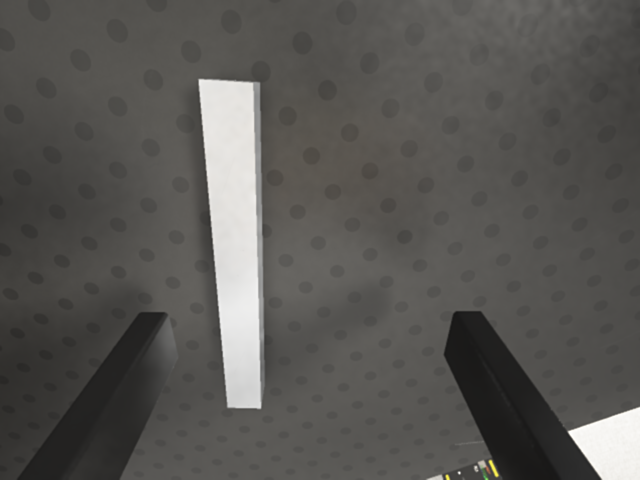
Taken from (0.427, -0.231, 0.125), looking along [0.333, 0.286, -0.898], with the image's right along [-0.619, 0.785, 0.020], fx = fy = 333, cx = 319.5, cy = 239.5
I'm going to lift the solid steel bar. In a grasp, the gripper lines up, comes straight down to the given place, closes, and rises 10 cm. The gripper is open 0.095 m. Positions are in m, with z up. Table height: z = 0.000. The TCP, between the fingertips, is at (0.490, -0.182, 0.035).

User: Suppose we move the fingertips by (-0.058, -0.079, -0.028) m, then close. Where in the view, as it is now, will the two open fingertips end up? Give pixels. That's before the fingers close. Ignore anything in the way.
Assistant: (59, 20) and (380, 25)

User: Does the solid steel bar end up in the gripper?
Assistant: No

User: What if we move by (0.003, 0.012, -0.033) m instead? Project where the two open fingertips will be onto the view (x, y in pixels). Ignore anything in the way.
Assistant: (222, 299) and (432, 298)
